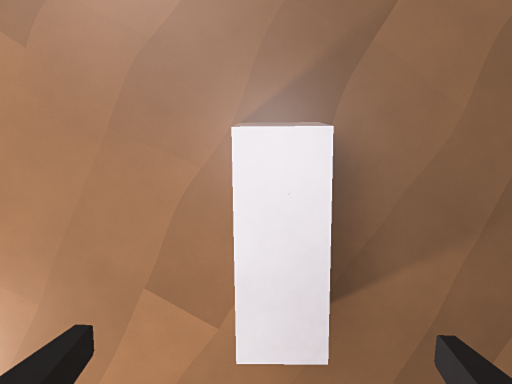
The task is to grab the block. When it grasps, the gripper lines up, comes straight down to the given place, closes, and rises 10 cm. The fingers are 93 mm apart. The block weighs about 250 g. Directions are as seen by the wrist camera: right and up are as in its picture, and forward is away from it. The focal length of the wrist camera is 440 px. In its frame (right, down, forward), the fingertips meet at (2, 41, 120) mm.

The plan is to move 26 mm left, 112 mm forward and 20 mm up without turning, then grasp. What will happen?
A finger hits the block on the way in.

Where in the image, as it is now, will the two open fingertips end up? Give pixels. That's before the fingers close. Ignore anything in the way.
(122, 229) and (298, 233)
